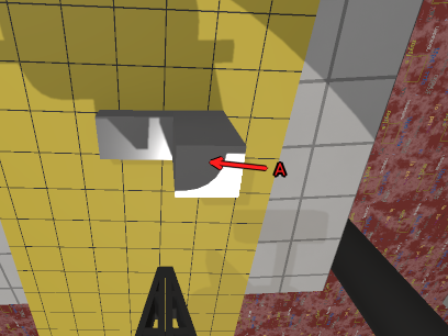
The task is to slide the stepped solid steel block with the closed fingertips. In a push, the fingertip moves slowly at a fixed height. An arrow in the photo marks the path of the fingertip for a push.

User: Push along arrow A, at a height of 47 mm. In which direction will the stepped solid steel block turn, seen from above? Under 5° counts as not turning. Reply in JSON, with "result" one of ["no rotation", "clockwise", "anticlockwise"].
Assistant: {"result": "no rotation"}
